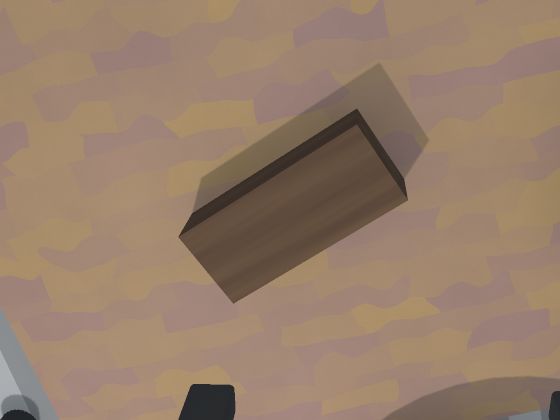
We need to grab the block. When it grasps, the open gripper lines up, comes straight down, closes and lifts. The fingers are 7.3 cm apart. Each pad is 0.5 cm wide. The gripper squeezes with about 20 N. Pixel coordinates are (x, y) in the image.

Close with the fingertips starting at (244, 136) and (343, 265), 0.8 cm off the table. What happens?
It's held firmly, and lifts cleanly.
